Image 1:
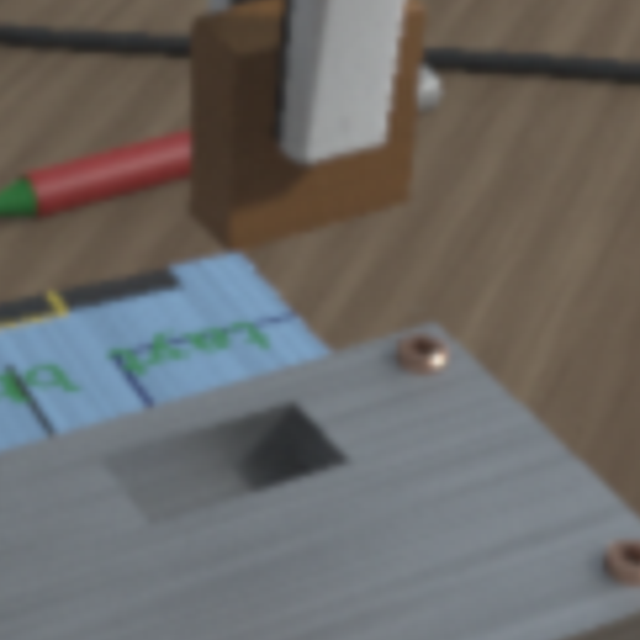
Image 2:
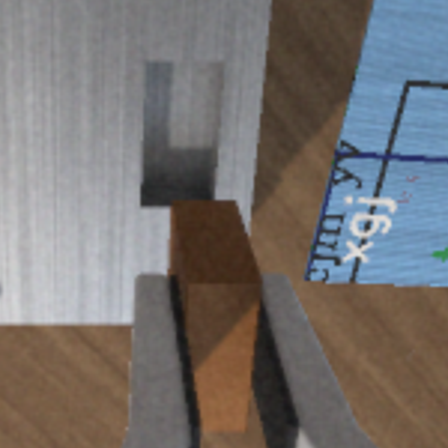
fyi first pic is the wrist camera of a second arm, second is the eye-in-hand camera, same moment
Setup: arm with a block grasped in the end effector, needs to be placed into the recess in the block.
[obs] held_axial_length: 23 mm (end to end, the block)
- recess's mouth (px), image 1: (225, 460)
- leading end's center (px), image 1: (299, 209)
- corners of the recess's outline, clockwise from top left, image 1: (99, 459), (295, 400), (351, 461), (150, 525)
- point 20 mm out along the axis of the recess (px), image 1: (233, 309)
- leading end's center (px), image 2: (198, 270)
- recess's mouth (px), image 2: (181, 137)
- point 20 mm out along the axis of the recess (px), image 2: (193, 190)
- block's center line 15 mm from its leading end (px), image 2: (211, 327)
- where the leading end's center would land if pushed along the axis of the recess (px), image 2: (180, 178)
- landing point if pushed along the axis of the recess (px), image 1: (281, 442)
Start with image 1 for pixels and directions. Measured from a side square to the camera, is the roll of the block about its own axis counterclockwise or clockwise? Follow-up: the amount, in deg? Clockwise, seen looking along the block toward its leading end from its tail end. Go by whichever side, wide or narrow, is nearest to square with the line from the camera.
counterclockwise, 32°
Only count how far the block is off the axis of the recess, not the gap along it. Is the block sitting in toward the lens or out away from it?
out
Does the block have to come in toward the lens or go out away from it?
in
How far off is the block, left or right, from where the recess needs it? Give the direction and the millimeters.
6.0 mm right
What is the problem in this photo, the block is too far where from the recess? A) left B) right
B
